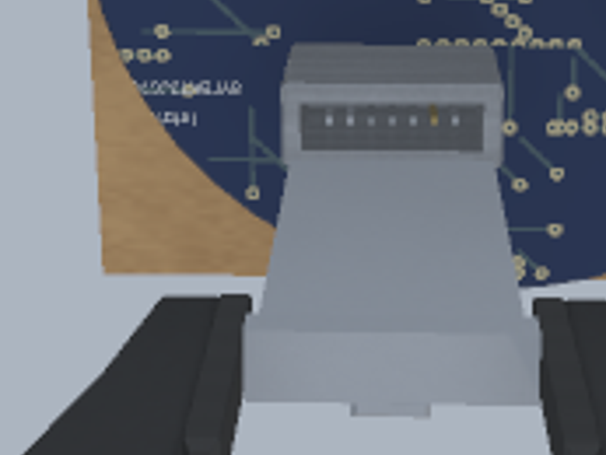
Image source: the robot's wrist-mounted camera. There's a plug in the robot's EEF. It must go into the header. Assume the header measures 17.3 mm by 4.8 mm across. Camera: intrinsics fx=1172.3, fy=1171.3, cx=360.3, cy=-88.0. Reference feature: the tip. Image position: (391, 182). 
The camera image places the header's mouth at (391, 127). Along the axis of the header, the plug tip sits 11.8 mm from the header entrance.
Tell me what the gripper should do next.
It's lined up and straight, so guide it straight in.
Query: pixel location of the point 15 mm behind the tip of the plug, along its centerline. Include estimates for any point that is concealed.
(391, 275)
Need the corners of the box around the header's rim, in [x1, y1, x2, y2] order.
[299, 102, 484, 151]
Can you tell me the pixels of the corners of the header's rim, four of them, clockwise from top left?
(299, 102), (484, 104), (483, 151), (300, 150)
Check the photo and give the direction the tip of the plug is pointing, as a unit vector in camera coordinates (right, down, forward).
[0.03, -0.22, 0.98]
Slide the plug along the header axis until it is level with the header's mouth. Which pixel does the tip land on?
(391, 127)
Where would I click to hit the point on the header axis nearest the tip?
(391, 182)
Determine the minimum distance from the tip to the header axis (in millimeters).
0
